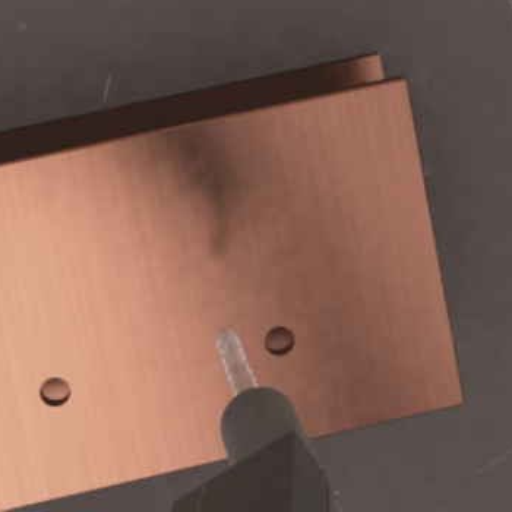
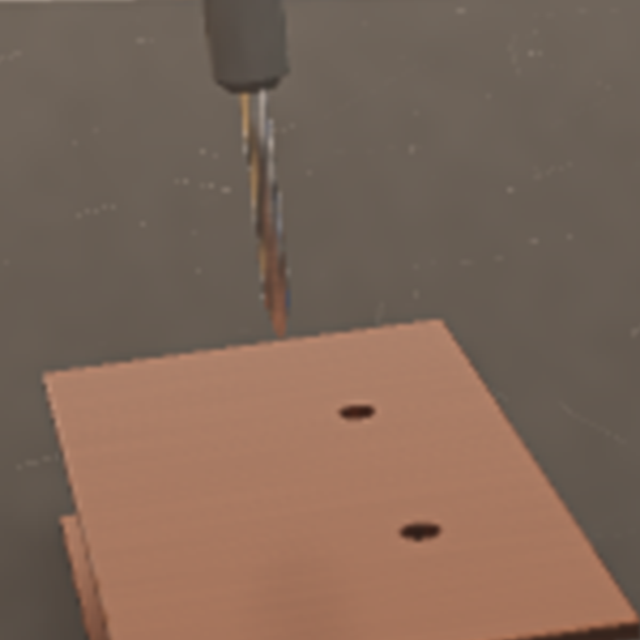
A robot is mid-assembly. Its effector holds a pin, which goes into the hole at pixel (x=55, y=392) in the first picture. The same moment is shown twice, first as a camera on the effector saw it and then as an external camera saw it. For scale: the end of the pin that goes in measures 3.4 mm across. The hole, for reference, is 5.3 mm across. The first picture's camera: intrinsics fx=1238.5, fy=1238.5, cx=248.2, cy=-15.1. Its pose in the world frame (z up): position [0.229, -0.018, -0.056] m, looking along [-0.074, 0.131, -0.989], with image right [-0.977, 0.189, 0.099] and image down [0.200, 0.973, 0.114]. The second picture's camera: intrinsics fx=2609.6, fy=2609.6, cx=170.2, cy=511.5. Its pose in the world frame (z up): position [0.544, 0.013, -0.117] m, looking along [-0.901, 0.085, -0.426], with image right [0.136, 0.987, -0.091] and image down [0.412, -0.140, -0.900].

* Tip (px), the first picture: (222, 328)
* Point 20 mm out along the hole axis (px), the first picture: (47, 449)
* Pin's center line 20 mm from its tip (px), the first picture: (241, 378)
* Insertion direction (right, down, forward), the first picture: [-0.10, -0.11, 0.99]
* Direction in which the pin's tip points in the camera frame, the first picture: [-0.15, -0.08, 0.99]
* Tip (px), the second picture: (281, 339)
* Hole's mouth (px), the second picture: (420, 531)
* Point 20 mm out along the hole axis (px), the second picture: (411, 382)
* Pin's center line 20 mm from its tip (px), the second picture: (264, 191)
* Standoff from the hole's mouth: 15.8 mm
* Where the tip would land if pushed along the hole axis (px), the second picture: (290, 449)
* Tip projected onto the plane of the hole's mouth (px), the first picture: (215, 292)

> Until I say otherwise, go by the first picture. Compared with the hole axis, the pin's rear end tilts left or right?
Right

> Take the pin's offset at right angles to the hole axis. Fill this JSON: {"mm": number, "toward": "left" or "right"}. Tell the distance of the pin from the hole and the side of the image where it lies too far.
{"mm": 27.3, "toward": "right"}

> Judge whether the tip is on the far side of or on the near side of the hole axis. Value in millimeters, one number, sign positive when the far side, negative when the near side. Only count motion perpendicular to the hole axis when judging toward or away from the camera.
-16.2

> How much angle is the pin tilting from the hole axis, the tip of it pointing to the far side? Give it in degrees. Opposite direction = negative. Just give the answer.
2

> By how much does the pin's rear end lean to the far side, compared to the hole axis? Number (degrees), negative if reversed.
-2

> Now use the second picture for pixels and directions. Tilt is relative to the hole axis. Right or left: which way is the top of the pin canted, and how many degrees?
Left, 2 degrees

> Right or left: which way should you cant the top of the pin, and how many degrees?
Right, 2 degrees
